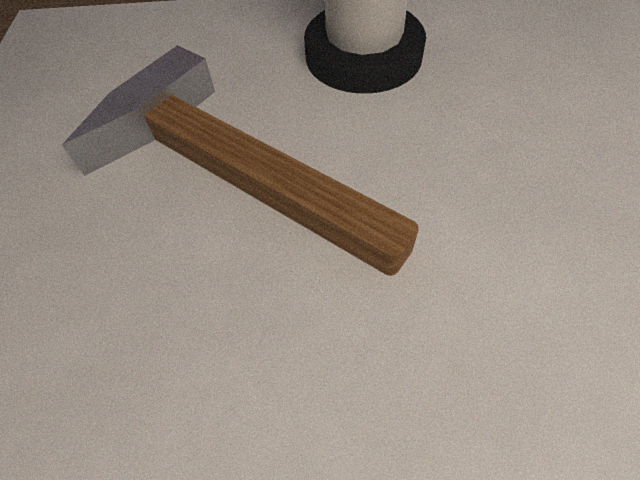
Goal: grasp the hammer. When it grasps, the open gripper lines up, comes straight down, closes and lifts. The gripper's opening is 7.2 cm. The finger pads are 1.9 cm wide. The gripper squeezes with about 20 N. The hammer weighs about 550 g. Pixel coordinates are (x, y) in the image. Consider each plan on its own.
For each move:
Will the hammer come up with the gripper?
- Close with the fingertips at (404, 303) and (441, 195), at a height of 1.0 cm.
No.
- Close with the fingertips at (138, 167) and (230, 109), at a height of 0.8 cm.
Yes.
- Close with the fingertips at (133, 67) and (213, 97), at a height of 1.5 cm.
Yes.
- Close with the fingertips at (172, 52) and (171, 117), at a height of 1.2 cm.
No.
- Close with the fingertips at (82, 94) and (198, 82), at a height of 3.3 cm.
No.
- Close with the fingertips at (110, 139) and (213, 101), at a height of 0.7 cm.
No.
